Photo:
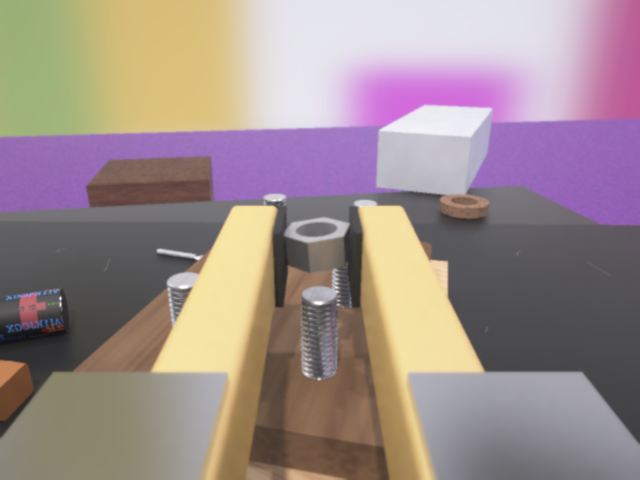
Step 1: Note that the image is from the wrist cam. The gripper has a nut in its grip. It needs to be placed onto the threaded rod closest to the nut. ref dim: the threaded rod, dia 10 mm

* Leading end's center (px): (318, 259)
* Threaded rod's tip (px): (319, 294)
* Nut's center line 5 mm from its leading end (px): (317, 241)
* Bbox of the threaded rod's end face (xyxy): [301, 286, 337, 302]
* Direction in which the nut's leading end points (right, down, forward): [0.07, 0.92, 0.39]
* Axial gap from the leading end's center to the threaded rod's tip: 8.0 mm
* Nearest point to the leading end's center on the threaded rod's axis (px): (319, 266)
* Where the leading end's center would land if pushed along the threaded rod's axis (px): (318, 285)
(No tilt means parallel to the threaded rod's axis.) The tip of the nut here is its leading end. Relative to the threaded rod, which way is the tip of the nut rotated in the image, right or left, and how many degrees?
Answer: Right, 4.0 degrees
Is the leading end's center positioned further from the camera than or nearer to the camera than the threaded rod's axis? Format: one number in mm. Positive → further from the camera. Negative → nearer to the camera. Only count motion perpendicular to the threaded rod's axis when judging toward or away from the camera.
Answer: 4.9
